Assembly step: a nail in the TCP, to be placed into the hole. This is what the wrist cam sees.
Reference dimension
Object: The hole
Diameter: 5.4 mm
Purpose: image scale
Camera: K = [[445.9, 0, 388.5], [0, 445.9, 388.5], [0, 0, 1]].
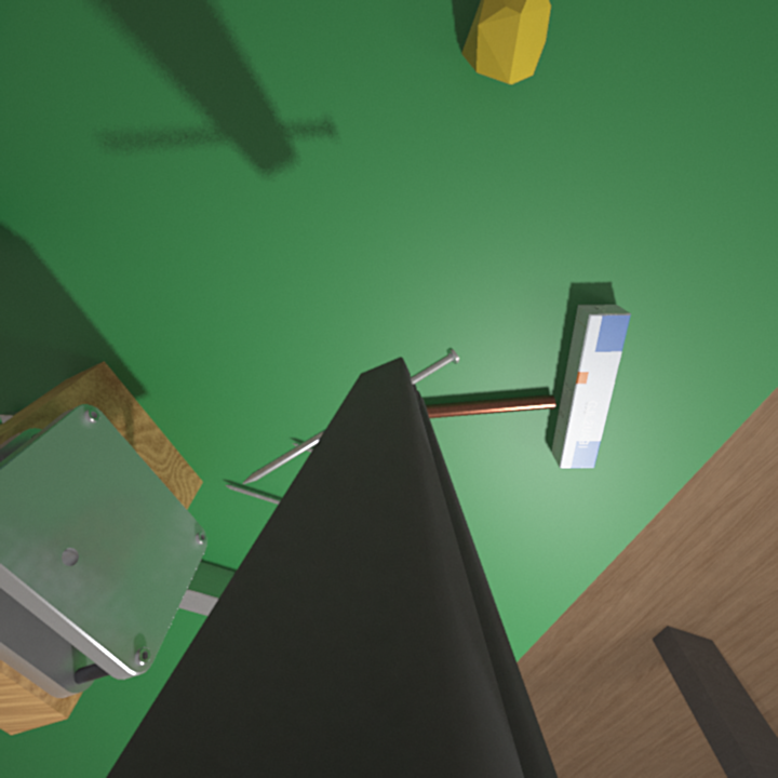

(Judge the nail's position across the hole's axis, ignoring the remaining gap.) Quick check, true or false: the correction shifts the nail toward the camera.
True
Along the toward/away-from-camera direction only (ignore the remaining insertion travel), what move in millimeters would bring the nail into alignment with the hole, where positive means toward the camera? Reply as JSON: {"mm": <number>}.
{"mm": 2.9}
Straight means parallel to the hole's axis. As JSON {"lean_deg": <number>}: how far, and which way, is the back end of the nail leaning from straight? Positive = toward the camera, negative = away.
{"lean_deg": -19}
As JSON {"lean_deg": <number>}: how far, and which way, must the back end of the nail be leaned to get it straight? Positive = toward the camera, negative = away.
{"lean_deg": 19}
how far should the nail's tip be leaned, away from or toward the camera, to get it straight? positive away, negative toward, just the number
+19°
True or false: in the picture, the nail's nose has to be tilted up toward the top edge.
True
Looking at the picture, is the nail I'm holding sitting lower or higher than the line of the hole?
higher
